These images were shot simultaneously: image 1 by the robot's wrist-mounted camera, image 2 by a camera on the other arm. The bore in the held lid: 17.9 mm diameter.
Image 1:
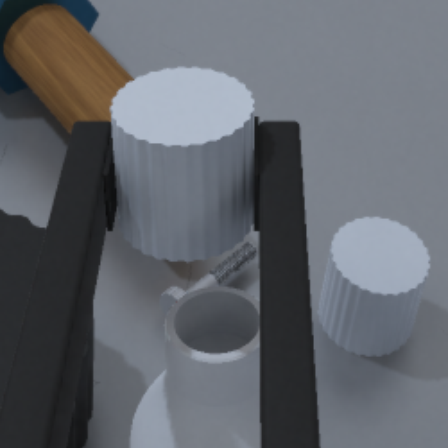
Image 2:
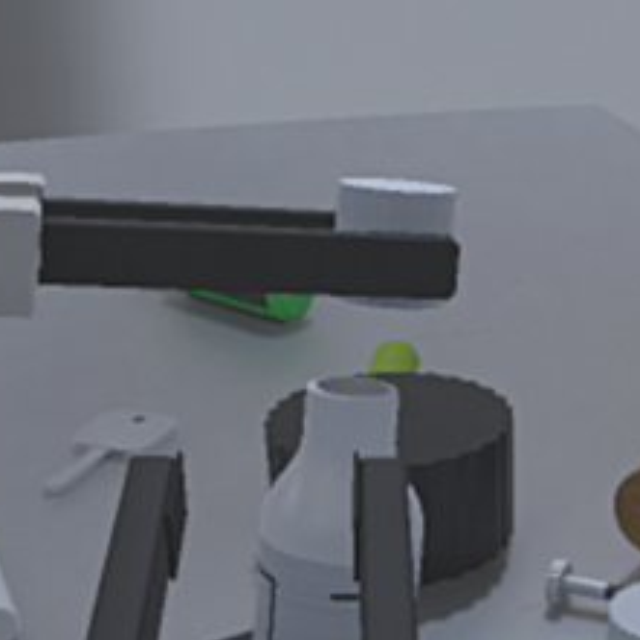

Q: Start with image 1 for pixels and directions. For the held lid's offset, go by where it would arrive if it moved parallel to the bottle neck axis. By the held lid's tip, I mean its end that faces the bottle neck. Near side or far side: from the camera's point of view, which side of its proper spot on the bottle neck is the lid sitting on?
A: Far side
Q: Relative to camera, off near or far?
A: Far
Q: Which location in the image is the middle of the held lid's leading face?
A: (186, 216)
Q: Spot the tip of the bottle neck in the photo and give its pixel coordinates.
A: (217, 321)
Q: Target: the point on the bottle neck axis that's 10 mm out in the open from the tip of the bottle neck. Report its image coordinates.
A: (216, 274)
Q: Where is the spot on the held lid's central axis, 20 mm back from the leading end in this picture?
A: (183, 112)
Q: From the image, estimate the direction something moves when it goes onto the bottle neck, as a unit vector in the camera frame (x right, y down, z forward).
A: [0.00, 0.89, 0.46]
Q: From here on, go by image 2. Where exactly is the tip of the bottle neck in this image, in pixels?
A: (353, 387)
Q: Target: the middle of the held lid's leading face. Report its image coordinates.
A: (388, 298)
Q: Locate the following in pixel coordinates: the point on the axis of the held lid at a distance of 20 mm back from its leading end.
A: (397, 192)
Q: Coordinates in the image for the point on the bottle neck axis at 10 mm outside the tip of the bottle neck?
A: (357, 334)
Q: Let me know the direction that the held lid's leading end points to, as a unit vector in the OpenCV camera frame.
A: [-0.08, 0.98, 0.18]
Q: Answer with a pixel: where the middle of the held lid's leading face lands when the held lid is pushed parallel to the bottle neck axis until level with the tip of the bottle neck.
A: (380, 381)
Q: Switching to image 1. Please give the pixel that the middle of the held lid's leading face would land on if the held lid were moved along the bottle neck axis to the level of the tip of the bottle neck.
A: (189, 293)
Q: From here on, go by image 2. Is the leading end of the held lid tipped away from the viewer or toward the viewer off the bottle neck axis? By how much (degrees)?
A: 0.0 degrees
